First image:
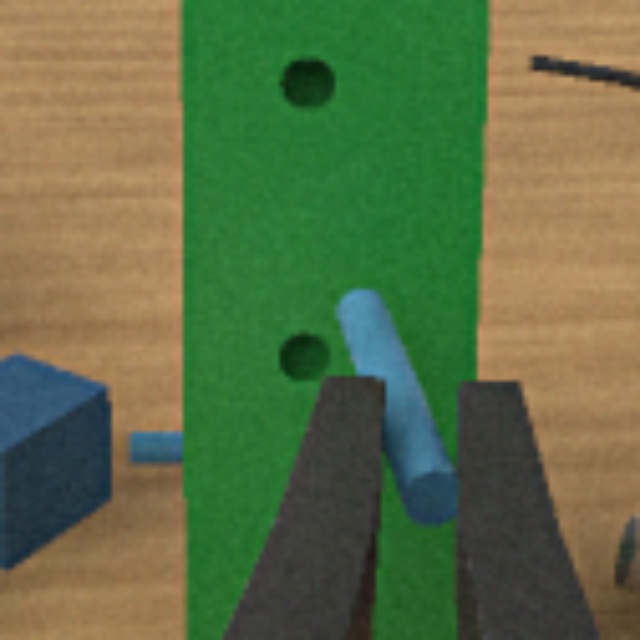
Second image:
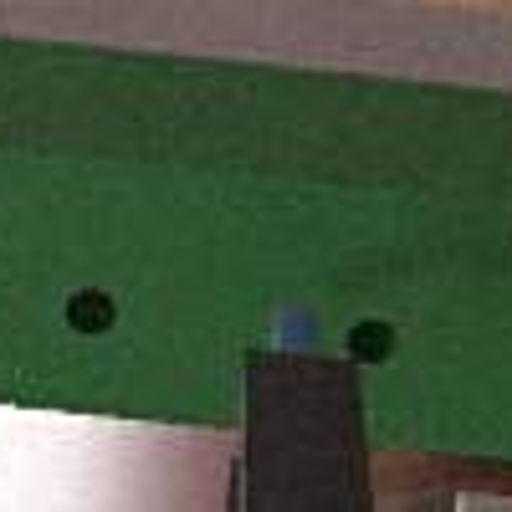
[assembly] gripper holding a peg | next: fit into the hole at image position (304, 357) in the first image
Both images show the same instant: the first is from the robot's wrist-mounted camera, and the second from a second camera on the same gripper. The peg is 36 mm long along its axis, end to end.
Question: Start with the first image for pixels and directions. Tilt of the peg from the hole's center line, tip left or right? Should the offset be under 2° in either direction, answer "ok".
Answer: left
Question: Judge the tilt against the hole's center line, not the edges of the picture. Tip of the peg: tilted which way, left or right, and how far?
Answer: 8° to the left
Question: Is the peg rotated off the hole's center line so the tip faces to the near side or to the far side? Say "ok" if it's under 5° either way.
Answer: ok
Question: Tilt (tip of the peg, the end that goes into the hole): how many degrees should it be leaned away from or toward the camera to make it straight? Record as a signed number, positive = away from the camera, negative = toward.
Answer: -3°
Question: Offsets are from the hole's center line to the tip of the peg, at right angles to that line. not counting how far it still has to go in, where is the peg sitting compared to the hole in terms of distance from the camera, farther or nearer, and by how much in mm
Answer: nearer, 8.5 mm
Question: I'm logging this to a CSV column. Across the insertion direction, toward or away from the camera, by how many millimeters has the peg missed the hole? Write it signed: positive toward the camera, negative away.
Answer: 8.5
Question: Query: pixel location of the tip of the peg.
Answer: (361, 311)
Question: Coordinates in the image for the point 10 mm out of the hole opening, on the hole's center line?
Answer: (302, 408)
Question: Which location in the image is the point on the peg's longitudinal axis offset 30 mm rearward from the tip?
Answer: (419, 463)
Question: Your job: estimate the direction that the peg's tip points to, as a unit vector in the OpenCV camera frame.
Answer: [-0.18, -0.20, 0.96]
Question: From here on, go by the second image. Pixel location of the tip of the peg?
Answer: (296, 323)
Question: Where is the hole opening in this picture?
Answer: (371, 341)
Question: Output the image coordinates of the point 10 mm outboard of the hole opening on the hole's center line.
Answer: (377, 398)
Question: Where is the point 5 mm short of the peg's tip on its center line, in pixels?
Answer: (296, 344)
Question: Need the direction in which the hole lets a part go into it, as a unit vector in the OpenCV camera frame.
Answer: [0.00, -0.28, 0.96]
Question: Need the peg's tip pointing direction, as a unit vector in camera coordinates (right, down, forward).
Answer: [0.03, -0.14, 0.99]
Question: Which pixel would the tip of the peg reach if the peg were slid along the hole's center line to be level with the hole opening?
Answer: (295, 286)
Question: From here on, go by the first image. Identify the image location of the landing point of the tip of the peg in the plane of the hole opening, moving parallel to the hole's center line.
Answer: (360, 279)
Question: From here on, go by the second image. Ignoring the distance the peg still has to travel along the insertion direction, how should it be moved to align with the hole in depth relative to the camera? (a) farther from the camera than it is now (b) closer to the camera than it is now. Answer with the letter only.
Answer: a
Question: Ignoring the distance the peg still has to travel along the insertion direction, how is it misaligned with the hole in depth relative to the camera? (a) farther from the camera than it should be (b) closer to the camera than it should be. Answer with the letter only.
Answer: b
